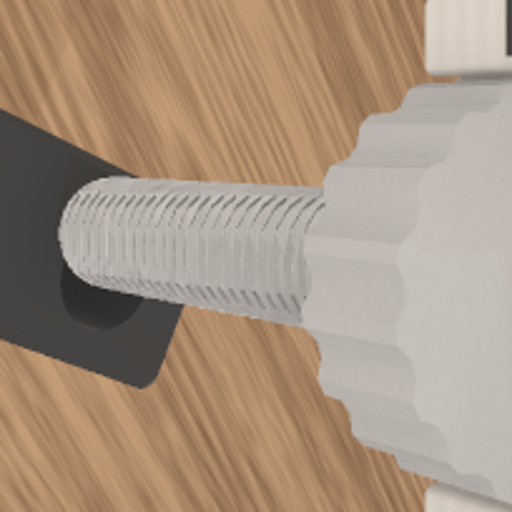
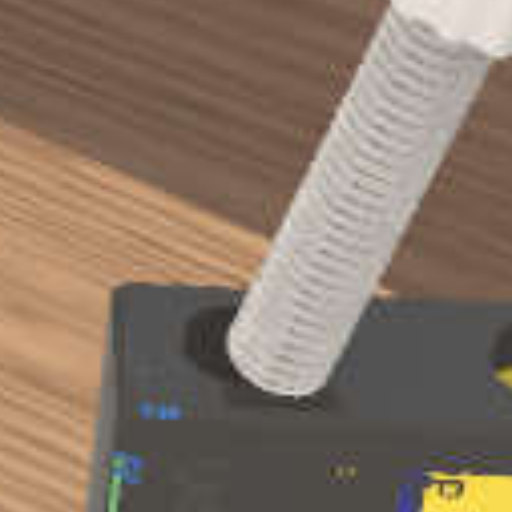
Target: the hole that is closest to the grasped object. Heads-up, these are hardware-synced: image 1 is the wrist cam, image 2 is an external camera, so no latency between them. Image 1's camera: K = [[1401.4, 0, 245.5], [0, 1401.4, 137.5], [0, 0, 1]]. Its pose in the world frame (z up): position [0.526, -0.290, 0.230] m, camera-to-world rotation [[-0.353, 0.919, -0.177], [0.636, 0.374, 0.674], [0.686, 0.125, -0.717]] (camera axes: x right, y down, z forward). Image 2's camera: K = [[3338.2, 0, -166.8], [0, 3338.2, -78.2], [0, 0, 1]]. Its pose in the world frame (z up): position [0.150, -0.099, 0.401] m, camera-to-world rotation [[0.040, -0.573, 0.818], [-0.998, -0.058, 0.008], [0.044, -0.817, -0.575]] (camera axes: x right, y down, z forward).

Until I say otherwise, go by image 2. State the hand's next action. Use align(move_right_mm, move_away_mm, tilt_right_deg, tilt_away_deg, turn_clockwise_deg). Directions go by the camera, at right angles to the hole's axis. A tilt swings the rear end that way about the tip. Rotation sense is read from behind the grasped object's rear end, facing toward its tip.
align(-5.8, 4.4, -13, 0, 0)
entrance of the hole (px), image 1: (107,274)
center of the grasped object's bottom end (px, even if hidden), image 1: (107,232)
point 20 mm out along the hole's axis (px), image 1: (199,303)
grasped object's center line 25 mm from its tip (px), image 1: (196,243)
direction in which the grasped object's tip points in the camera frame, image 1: [-0.54, 0.00, 0.84]
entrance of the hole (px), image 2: (237,344)
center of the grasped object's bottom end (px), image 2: (276,358)
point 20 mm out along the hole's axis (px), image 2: (253,239)
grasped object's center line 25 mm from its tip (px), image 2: (338,236)
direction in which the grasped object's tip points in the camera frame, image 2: [-0.27, 0.76, 0.59]
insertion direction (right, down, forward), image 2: [-0.04, 0.82, 0.57]
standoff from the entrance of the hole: 2 mm
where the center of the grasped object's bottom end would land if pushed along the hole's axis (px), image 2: (274,370)
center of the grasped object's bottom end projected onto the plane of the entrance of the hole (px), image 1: (96,229)

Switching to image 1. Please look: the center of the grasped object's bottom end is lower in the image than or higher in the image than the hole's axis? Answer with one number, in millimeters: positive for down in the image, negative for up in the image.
-6

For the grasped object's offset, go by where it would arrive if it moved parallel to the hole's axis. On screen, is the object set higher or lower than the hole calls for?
higher
